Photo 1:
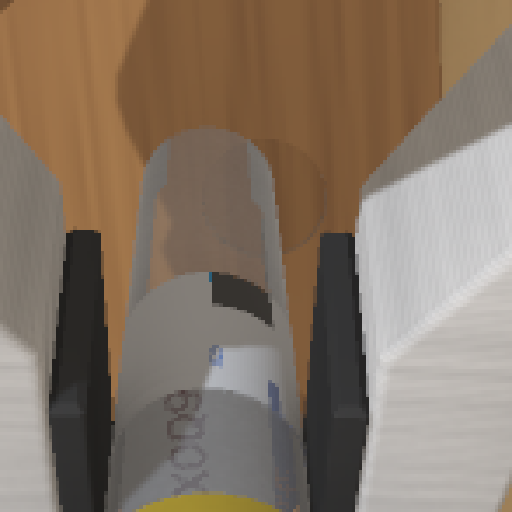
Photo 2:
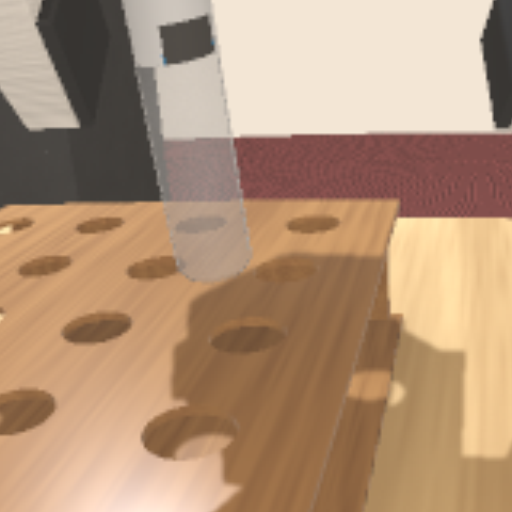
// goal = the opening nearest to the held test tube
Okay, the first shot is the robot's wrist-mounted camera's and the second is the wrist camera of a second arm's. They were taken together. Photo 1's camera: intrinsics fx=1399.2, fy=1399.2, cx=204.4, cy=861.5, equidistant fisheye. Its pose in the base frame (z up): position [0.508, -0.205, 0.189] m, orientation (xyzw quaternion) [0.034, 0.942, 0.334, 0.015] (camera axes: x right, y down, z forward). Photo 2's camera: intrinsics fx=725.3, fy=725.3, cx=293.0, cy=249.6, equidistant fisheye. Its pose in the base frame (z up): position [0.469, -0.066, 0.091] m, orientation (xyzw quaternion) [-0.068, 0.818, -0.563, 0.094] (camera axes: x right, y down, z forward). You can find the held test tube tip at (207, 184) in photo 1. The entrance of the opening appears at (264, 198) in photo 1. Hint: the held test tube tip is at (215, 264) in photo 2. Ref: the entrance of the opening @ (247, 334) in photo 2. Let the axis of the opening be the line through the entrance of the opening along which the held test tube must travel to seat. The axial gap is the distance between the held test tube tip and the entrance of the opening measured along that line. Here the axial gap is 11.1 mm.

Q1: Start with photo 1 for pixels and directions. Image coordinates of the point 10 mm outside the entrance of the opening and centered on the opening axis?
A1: (267, 218)
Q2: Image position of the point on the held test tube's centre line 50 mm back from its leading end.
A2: (207, 428)
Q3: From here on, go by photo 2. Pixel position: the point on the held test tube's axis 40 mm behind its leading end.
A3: (173, 37)
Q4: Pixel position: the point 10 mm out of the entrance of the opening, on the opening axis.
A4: (241, 281)
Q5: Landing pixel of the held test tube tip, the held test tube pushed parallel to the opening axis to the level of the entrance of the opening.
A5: (222, 322)
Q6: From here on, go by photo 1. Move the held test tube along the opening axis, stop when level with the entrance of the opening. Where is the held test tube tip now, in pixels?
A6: (207, 164)
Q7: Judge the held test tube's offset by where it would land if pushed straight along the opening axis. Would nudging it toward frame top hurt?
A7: Yes
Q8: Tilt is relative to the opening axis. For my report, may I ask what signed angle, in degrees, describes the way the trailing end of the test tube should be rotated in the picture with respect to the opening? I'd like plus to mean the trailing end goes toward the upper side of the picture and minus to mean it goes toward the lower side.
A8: +9°
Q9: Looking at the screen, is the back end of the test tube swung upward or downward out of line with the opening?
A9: downward
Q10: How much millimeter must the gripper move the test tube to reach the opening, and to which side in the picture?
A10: 6 mm to the right
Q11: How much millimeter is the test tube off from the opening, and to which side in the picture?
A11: 6 mm to the left
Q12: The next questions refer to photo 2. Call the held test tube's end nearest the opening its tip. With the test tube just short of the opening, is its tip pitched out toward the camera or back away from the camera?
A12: Back away from the camera
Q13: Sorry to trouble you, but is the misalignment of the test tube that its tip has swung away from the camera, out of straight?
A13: Yes
